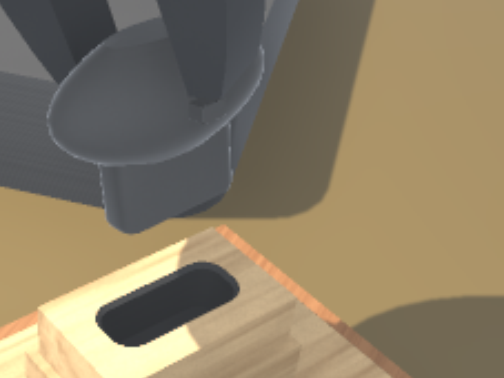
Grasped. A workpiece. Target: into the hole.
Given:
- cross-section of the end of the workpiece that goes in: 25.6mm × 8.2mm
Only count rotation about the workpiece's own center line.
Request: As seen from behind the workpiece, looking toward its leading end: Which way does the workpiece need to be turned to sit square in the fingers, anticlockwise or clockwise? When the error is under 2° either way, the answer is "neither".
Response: anticlockwise

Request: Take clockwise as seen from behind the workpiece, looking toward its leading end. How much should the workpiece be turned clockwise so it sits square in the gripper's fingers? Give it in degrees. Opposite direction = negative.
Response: -16
